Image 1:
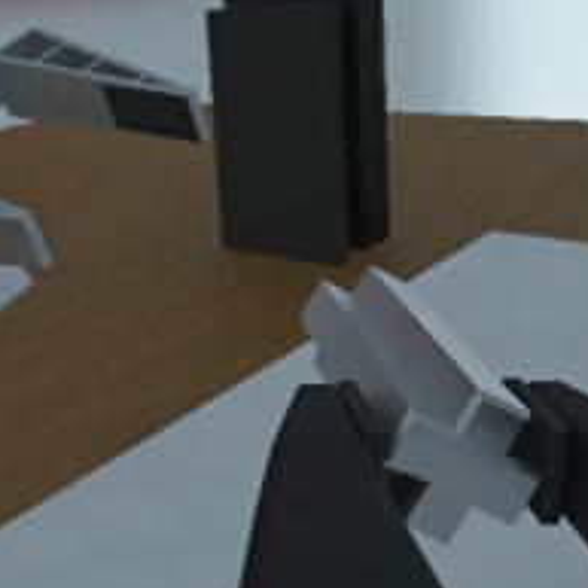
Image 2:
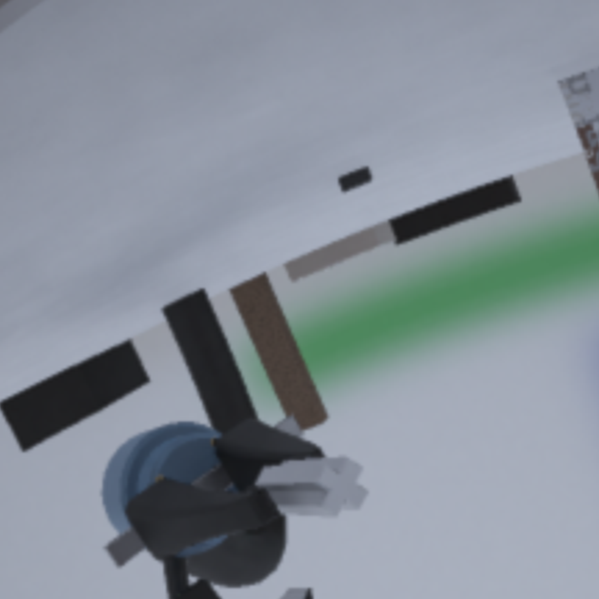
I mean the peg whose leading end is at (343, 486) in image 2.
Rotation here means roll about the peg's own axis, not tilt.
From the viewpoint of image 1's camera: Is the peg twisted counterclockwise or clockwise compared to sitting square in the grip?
Clockwise
